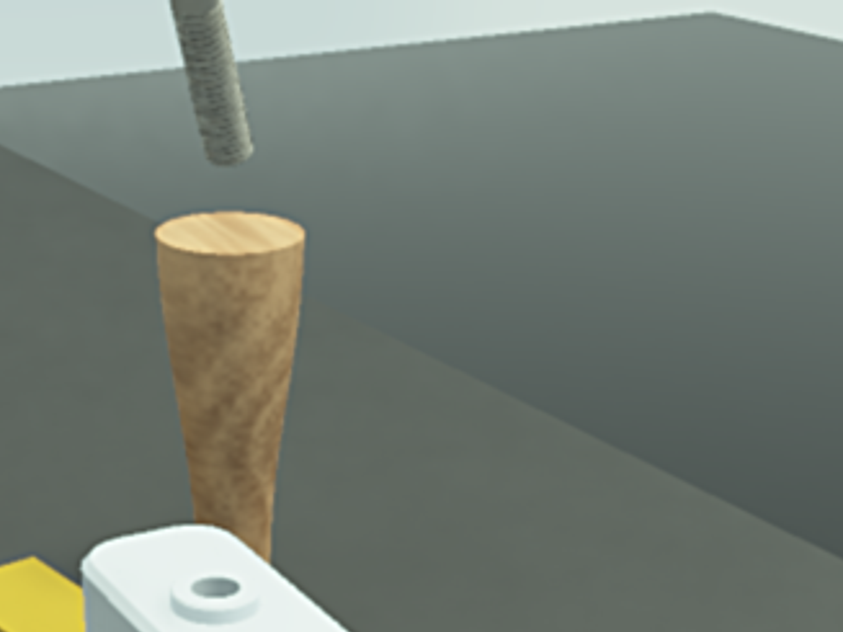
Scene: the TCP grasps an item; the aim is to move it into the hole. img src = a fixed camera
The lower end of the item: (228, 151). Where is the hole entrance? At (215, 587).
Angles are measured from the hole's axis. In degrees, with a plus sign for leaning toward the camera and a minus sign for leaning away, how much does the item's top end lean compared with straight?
+27°
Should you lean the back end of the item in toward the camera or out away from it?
away
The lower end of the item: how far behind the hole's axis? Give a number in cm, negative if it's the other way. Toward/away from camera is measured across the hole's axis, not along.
0.28
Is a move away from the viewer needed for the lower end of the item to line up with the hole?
No
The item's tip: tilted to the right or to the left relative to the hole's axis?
Right
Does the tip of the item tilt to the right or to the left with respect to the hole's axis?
Right
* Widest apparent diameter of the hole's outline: 51 px
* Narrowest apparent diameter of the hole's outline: 23 px
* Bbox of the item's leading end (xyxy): [205, 135, 252, 168]
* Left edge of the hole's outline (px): (189, 587)
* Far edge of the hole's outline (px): (215, 576)
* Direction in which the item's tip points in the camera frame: [0.12, 0.57, 0.81]
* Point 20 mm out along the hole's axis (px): (214, 482)
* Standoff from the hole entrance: 7.55 cm
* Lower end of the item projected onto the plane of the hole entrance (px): (232, 580)
